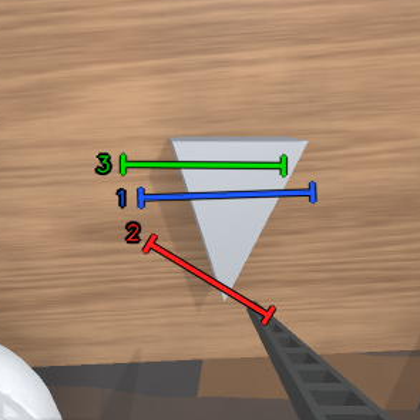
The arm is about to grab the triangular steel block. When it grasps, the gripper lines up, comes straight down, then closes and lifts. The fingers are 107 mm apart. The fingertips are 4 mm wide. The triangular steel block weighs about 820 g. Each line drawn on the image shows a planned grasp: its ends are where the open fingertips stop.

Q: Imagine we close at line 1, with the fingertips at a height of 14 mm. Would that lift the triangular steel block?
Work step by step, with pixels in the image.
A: Open fingertips: [141, 197] and [312, 192]
Way in: clear.
The fingers overlap it by 13 mm from their tips.
Width at the pads: 51 mm
Once gripped, the pads press on it about 20° from head-on.
Weight: about 820 g
Center of mass: [228, 195], 0 mm horizontally from the middle of where it's gripped
The pads can hold that.
Answer: Yes
